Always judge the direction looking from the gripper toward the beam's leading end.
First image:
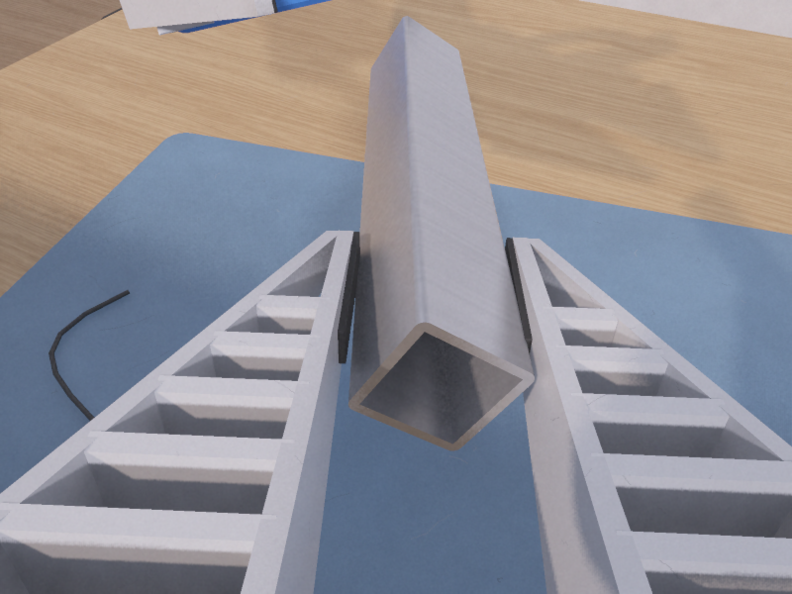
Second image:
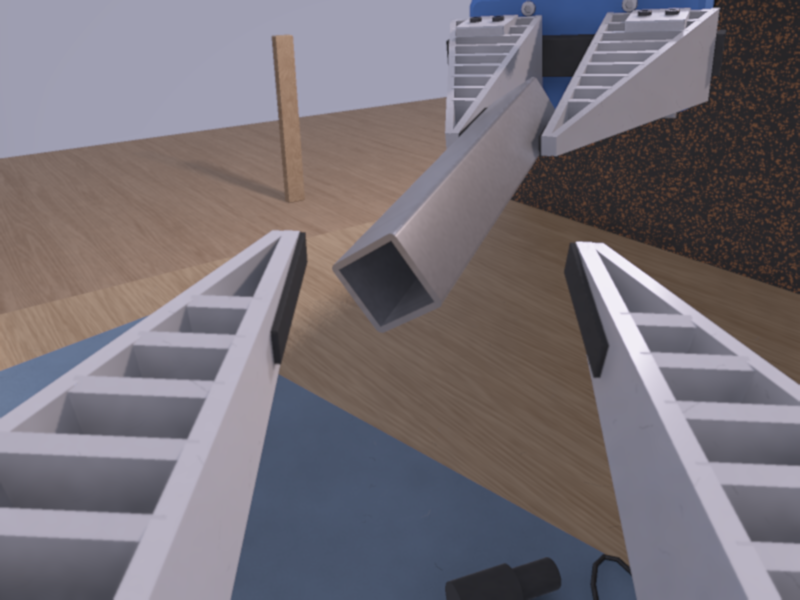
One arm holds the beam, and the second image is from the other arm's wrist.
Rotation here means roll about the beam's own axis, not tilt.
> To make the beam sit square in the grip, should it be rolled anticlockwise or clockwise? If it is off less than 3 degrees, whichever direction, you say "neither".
Anticlockwise

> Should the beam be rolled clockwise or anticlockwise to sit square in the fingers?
Anticlockwise
